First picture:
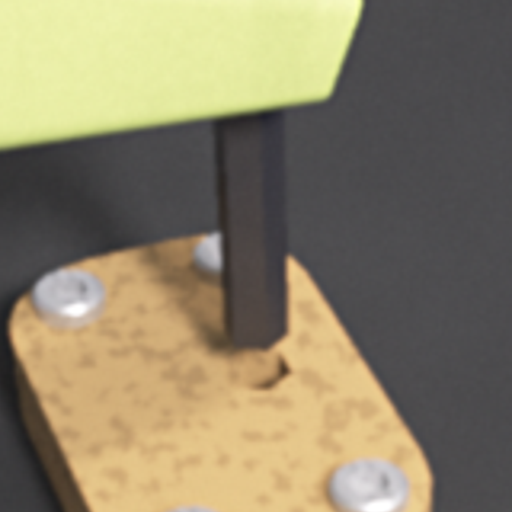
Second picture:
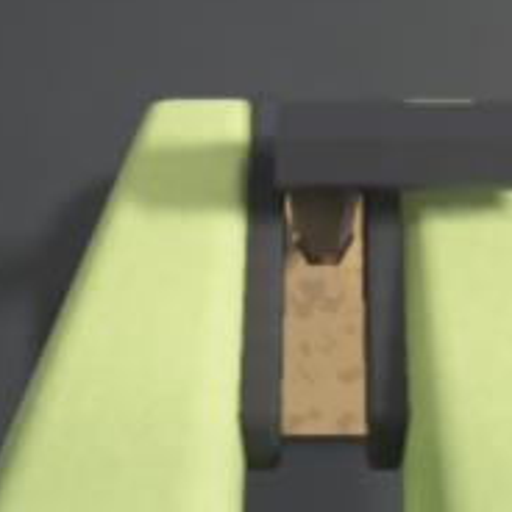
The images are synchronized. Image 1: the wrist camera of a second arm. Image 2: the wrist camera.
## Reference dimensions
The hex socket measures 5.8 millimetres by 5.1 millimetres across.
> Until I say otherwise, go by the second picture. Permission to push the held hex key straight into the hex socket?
Yes. It's lined up and straight, so guide it straight in.
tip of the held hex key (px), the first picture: (257, 334)
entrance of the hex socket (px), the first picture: (255, 369)
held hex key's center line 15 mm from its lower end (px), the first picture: (250, 175)
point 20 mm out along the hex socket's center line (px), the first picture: (243, 154)
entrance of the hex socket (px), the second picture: (323, 237)
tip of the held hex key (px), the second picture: (323, 230)
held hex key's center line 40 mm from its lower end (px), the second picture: (323, 160)
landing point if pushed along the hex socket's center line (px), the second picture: (324, 234)
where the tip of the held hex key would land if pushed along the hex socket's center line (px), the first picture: (258, 369)
